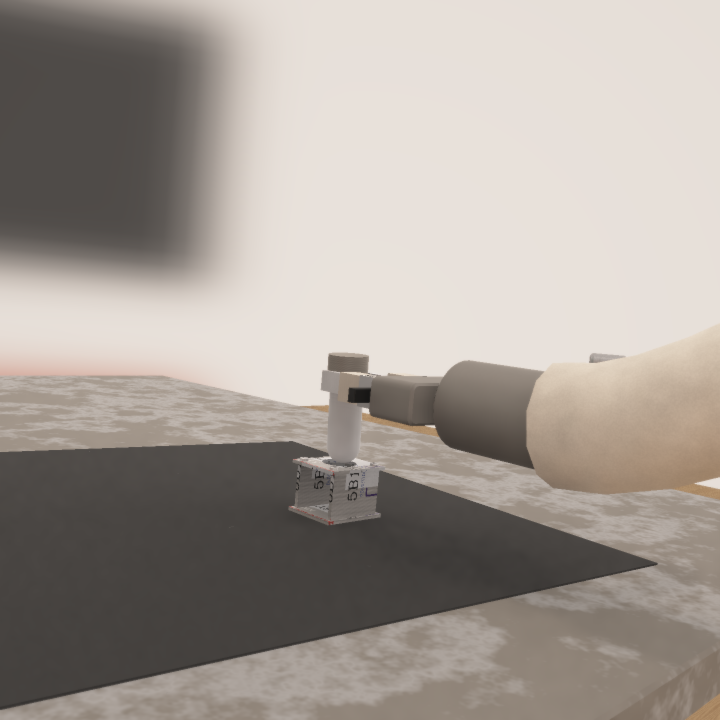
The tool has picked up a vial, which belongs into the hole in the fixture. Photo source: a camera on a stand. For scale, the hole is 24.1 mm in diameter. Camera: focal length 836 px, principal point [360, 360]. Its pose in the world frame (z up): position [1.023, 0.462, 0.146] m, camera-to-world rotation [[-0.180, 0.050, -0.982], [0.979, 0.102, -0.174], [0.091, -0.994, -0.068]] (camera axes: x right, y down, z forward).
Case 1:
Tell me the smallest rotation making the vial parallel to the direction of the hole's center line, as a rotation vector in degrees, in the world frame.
[-1, -3, 0]

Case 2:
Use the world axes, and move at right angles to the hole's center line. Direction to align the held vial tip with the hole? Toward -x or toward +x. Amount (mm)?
Hard to tell from this view: probably between 4.0 mm -x and 7.0 mm +x. A closer look or another angle would help.

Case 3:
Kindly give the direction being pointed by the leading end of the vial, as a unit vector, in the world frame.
[-0.05, 0.02, -1.00]

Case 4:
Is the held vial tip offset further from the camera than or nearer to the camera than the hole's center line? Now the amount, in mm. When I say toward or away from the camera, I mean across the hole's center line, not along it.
Hard to tell from this view: somewhere between 12.0 mm nearer and 3.0 mm further. I'd look again from closer, or from another side.

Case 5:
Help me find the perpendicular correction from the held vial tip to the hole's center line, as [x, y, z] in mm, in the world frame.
[0.8, -1.9, 0.0]

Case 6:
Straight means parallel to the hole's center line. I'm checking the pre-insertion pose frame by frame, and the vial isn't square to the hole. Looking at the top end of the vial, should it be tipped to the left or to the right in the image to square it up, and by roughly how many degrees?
To the right, about 2°

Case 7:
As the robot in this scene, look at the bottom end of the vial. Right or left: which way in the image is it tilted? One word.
right

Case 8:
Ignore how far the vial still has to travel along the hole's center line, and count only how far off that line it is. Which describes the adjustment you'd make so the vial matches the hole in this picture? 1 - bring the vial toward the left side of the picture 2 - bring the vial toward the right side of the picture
1

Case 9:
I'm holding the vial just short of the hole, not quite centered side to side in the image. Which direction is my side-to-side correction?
Leftward.

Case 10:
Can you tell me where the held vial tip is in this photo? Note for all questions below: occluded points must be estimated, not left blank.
[342, 462]

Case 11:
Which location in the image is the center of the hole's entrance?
[339, 462]

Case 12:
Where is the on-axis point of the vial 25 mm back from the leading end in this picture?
[344, 426]

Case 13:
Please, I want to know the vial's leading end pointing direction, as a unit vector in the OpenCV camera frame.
[-0.06, 0.99, 0.11]

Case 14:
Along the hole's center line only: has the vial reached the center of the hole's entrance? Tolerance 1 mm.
yes

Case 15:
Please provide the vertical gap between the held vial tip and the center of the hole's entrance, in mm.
0.3

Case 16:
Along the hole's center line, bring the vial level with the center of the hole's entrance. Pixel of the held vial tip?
[342, 462]

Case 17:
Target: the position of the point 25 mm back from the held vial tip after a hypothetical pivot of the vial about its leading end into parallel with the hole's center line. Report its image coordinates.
[345, 426]
